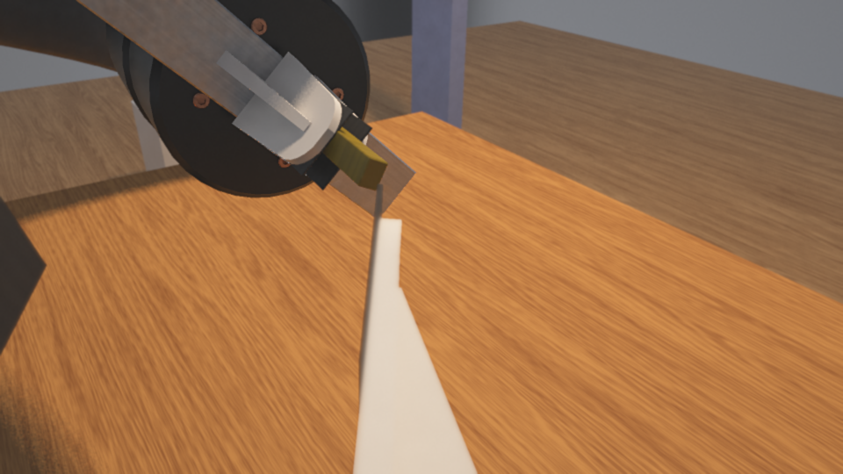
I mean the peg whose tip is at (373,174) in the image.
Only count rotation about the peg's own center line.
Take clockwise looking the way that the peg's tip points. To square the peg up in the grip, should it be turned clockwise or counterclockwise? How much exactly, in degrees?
counterclockwise, 18 deg
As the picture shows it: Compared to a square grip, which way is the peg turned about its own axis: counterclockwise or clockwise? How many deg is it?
counterclockwise, 18 deg
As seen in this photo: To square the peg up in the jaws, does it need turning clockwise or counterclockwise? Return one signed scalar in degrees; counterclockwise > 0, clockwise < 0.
-18
